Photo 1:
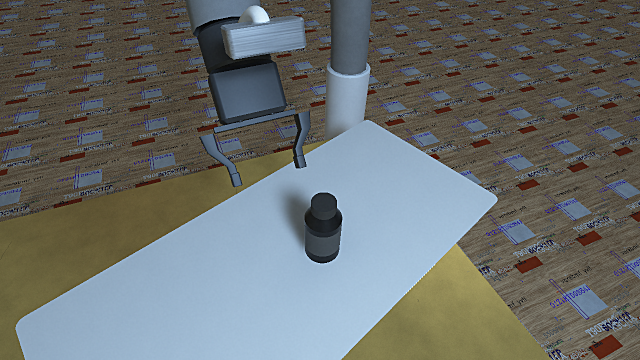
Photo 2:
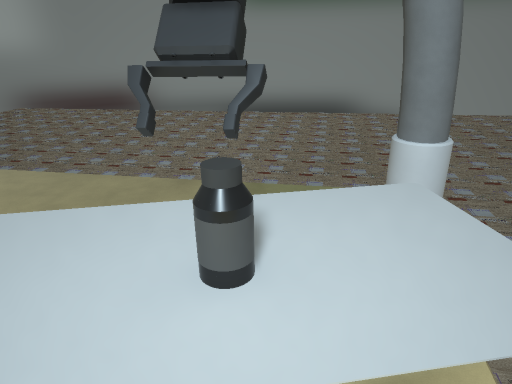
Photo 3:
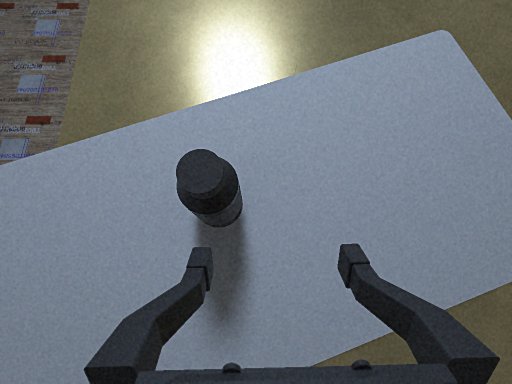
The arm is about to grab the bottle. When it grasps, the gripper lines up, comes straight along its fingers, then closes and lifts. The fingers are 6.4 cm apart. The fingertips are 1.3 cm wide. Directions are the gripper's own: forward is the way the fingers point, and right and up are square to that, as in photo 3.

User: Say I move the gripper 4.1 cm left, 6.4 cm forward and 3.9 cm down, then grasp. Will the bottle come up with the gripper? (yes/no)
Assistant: no

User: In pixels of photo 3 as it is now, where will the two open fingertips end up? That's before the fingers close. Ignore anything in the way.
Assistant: (176, 248) and (257, 246)

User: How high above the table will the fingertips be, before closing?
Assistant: 2.1 cm
